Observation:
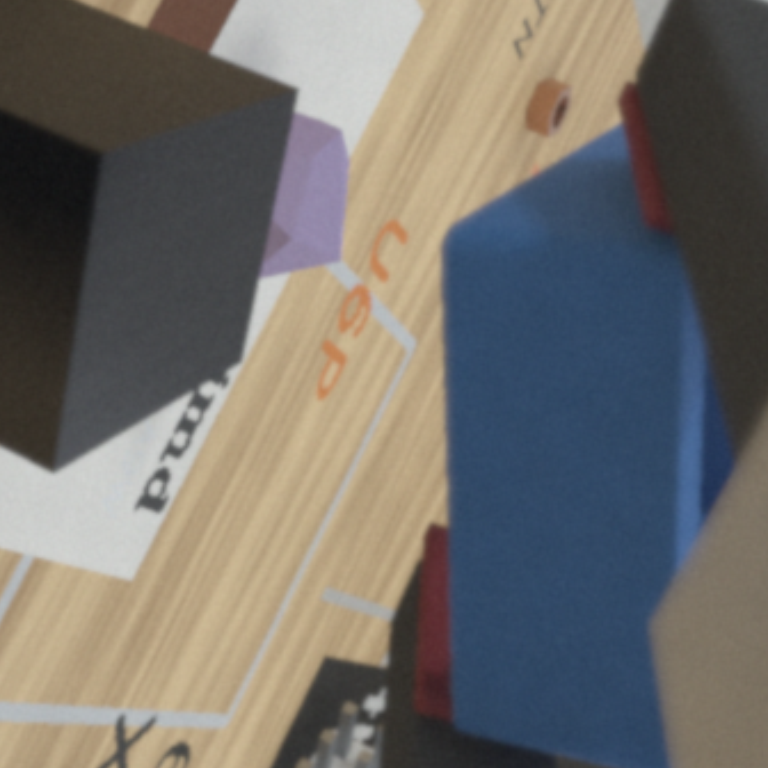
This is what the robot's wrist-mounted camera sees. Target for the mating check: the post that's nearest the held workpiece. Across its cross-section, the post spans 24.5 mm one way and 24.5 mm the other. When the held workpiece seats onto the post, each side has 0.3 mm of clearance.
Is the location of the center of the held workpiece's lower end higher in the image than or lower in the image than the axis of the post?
higher
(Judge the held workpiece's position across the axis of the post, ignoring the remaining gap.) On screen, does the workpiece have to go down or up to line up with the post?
Down
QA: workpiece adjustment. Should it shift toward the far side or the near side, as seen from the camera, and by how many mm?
Near side, 4.3 mm
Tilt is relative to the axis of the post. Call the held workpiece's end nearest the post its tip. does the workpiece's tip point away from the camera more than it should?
yes
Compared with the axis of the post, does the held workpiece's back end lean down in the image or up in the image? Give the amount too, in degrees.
15° up
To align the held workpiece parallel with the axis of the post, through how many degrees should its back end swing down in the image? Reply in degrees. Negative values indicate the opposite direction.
+15
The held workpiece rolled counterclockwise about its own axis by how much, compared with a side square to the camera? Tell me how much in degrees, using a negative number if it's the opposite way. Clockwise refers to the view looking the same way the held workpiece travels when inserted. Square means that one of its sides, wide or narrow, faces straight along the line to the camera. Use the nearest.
+23
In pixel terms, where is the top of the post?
(182, 272)
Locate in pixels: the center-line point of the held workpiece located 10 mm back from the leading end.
(681, 421)
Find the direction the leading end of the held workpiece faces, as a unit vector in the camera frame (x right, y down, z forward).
[-0.92, -0.11, 0.38]
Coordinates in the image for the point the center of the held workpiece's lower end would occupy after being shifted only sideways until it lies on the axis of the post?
(520, 424)
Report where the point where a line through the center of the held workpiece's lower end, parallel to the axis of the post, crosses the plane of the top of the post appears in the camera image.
(218, 256)
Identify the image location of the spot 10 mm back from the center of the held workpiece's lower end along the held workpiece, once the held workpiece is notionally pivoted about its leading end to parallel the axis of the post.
(674, 459)
